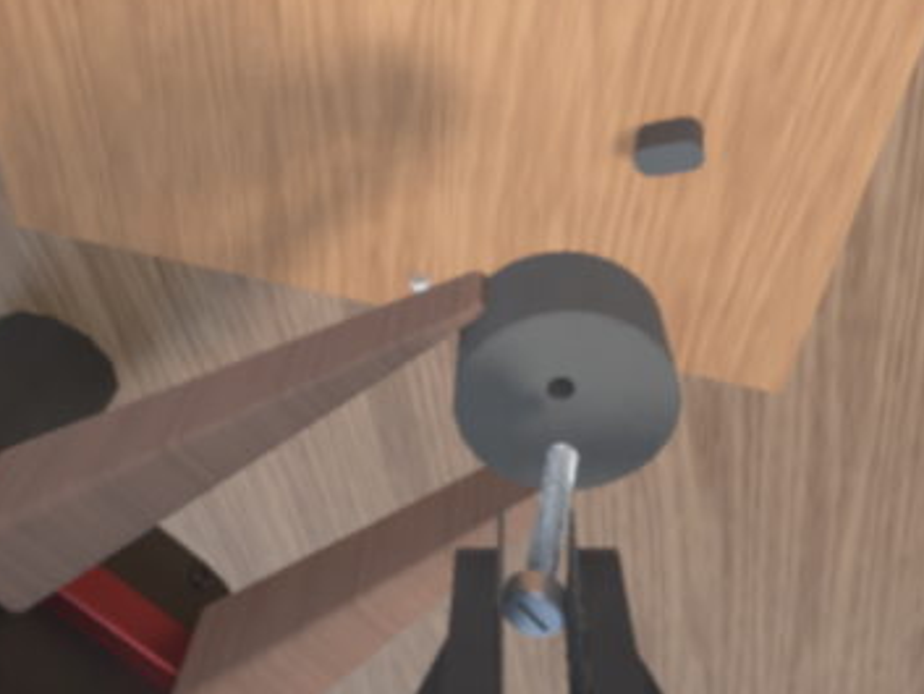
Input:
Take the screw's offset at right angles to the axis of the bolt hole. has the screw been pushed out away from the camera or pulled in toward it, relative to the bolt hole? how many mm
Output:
pushed out away from the camera, 1.1 mm
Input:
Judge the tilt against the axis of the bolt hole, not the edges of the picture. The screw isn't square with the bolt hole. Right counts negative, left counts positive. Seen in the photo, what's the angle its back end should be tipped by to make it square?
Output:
-12°
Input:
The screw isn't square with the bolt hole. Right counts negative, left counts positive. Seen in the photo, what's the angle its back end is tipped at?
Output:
12°
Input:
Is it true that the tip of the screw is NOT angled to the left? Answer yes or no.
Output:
yes
